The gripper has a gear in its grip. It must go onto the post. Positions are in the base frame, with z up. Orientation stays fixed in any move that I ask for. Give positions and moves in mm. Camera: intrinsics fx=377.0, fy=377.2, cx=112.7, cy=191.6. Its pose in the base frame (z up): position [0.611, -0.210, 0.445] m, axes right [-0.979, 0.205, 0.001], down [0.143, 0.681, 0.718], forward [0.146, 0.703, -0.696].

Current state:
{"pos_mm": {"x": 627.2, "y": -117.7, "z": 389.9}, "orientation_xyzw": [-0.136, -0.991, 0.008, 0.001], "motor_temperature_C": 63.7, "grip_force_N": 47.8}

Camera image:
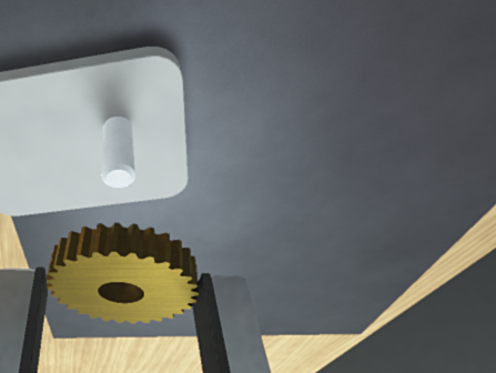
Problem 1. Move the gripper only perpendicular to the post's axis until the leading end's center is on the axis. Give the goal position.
{"x": 629.1, "y": -112.9, "z": 389.9}
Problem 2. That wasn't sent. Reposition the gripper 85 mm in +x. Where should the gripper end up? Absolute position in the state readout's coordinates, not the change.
{"x": 712.2, "y": -117.7, "z": 389.9}
